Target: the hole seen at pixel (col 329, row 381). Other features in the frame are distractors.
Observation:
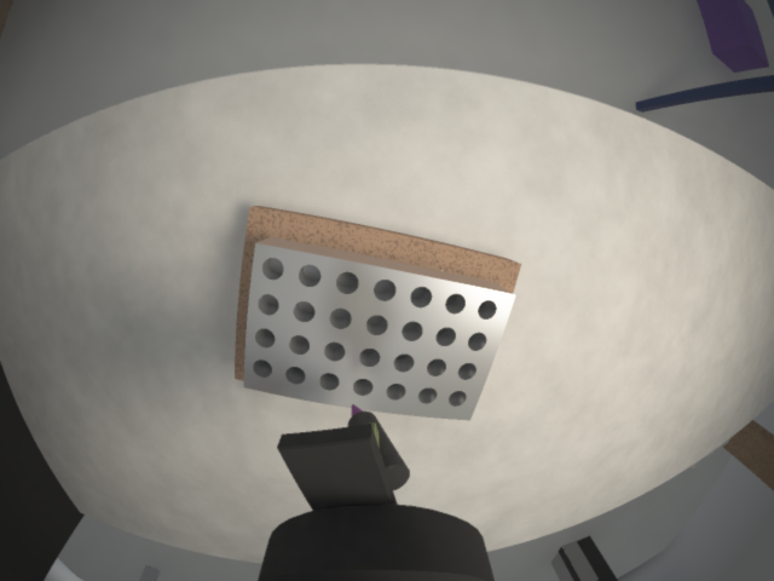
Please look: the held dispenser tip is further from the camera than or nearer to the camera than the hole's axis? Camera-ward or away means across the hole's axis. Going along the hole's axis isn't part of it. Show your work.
Tip at (353, 406), hole at (329, 381)
Gap along the axis ≈ 22.1 mm
Pushed straight in, it lands at (353, 385)
Its miss has a component of 1.9 px further from the camera
Scale that way ≈ 1.38 px/mm
Offset = 1.9 / 1.38 = 1.4 mm
Answer: further
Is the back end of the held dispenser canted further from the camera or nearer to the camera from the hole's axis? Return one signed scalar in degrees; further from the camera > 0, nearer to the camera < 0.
-5
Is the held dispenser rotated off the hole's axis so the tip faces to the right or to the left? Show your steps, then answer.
Tip at (353, 406)
50 mm back along its center line: (383, 462)
If it were straight, that would be at (353, 471)
The difference has a component of 29.0 px to the right
At about 2.34 px/mm, that's 29.0 / 2.34 = 12.4 mm
Its back end leans asin(12.4 / 50) = 14° that way, so its tip points to the left
Answer: left
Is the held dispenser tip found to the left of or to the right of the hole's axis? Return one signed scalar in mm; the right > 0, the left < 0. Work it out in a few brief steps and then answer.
Tip at (353, 406), hole at (329, 381)
Gap along the axis ≈ 22.1 mm
Pushed straight in, it lands at (353, 385)
Its miss has a component of 24.2 px to the right
Scale that way ≈ 1.64 px/mm
Offset = 24.2 / 1.64 = 14.8 mm
Answer: 14.8
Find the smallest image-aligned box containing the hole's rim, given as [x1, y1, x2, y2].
[319, 373, 339, 390]
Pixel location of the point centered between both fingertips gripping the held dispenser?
(376, 445)
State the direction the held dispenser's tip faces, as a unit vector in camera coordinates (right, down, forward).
[-0.33, -0.18, 0.92]
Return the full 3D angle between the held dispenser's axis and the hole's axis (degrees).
15 deg
